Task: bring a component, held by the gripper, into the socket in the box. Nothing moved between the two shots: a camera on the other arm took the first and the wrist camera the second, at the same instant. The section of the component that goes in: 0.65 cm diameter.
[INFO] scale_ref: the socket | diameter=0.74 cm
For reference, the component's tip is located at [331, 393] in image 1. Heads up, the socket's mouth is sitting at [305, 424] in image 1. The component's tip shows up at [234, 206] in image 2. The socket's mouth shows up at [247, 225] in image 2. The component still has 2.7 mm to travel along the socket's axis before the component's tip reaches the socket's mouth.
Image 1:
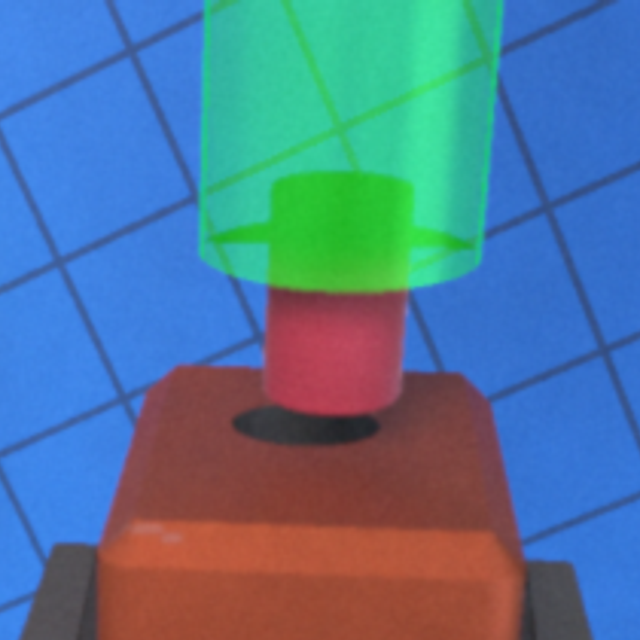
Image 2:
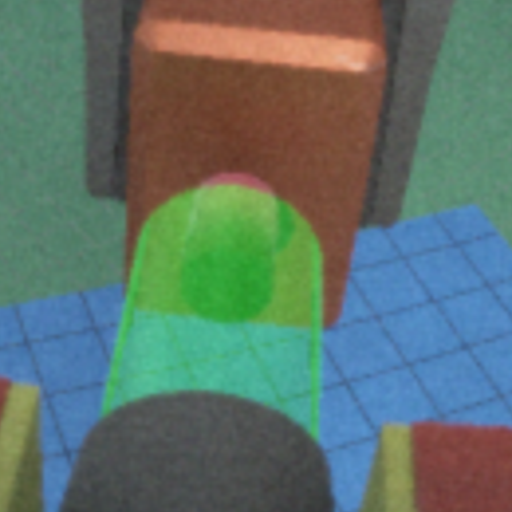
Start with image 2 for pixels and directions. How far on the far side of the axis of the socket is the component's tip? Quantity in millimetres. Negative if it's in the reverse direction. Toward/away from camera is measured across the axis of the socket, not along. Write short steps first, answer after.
Image 2: tip at [234, 206], socket at [247, 225]
Image 1: tip at [331, 393], socket at [305, 424]
Let g be the gap along the axis, d the offset away from image 2's camera, and s the offset to the right in image 2
s ≈ -1.1 mm
In image 2 it looks -1.3 mm out along the axis: 0.62 g + 0.79 d + 0.01 s = -1.3
In image 1 it looks 1.5 mm out along the axis: 0.96 g + 0.29 d = 1.5
Solving: g = 2.7 mm, d = -3.7 mm
Final answer: -3.7

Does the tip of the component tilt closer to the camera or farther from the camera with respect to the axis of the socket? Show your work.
Tip at [234, 206]
20 mm back along its center line: [213, 392]
If it were straight, that would be at [214, 401]
The difference has a component of 9.0 px closer to the camera
At about 11.02 px/mm, that's 9.0 / 11.02 = 0.8 mm
Its tail end leans asin(0.8 / 20) = 2° that way, so its tip points farther from the camera
Final answer: farther
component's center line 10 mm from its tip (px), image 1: [342, 180]
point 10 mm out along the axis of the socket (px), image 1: [314, 221]
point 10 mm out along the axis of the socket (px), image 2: [240, 310]
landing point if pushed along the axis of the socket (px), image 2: [237, 185]
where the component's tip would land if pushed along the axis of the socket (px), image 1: [328, 448]
